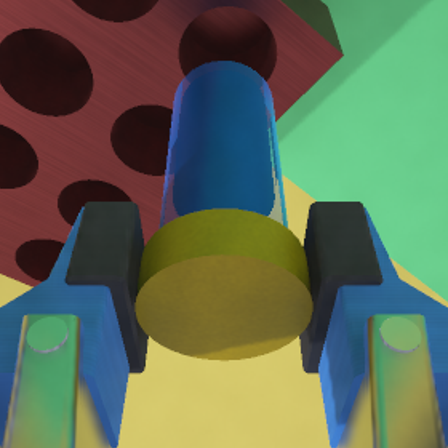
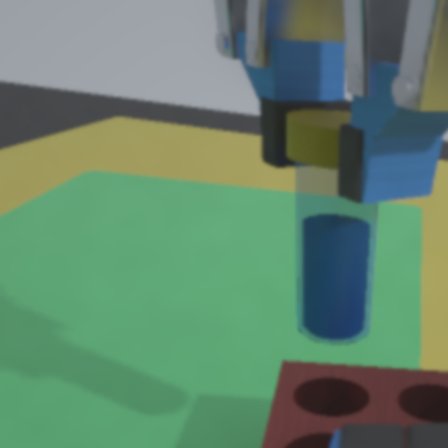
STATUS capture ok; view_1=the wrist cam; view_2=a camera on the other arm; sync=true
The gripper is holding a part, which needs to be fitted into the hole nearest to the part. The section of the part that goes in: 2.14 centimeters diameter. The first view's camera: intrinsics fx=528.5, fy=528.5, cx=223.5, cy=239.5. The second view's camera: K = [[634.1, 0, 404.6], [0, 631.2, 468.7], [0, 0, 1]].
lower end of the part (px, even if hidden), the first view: x=223, y=104
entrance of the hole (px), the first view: x=227, y=56
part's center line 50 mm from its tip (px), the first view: x=223, y=284
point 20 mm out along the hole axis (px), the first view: x=228, y=99
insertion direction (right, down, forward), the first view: [0.00, -0.72, 0.69]
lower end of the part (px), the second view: x=333, y=330
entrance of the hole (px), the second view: x=331, y=396
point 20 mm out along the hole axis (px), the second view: x=333, y=339
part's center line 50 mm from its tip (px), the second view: x=339, y=144
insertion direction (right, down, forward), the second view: [-0.10, 0.79, 0.60]
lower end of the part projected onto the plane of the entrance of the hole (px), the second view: x=331, y=398
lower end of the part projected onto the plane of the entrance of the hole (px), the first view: x=223, y=52
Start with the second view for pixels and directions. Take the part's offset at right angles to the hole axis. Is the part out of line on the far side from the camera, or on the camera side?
On the camera side, 1.4 mm.
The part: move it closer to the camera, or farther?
Farther
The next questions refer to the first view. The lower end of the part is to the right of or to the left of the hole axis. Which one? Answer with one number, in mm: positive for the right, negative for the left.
-1.1
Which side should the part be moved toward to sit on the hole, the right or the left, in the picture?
right
